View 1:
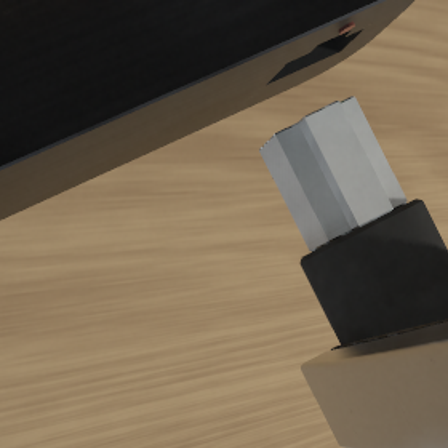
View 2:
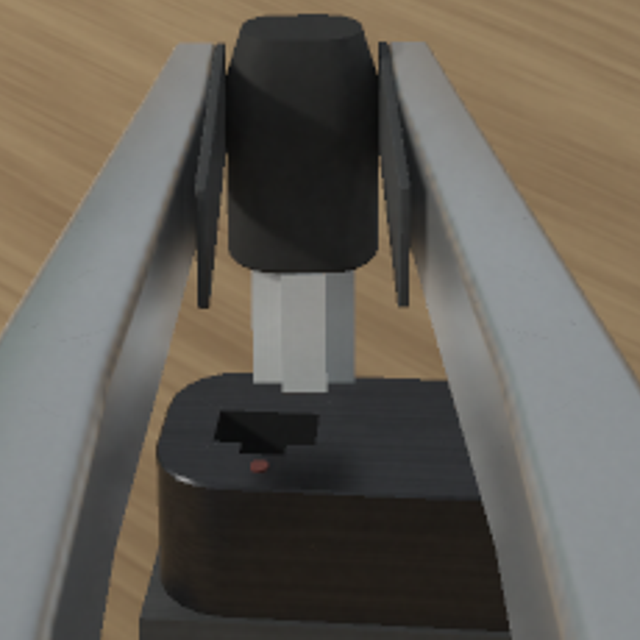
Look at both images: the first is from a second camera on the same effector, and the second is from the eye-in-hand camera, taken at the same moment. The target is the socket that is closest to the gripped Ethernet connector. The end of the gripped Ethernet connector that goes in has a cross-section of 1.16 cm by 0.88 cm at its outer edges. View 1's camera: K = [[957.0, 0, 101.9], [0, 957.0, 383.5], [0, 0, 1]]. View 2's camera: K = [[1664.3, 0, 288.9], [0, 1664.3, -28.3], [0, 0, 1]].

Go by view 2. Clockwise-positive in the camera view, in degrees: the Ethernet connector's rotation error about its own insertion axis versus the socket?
-5.0°
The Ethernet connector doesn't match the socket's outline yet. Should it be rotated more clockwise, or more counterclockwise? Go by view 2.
It should be rotated more clockwise.
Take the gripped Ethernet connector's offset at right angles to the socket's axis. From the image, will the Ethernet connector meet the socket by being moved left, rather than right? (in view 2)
Yes
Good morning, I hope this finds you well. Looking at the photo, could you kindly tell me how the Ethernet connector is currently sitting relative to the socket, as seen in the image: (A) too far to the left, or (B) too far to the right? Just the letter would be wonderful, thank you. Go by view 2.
B
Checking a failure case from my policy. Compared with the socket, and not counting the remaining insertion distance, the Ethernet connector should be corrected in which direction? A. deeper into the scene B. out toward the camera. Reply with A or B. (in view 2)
B
